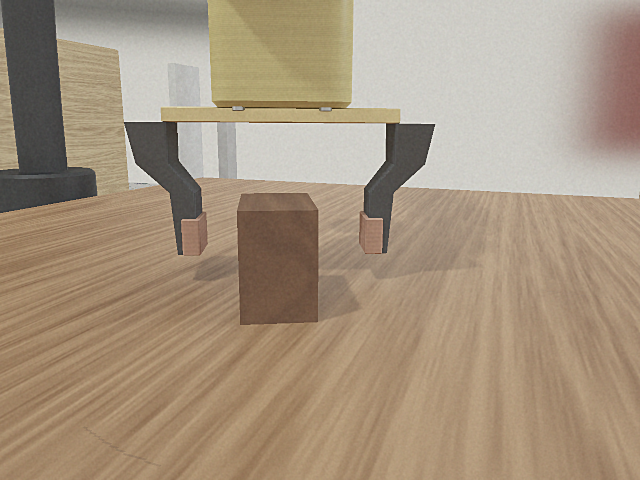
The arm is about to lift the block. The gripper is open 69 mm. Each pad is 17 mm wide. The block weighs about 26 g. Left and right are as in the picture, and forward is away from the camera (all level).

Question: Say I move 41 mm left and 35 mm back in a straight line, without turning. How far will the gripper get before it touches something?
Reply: About 31 mm
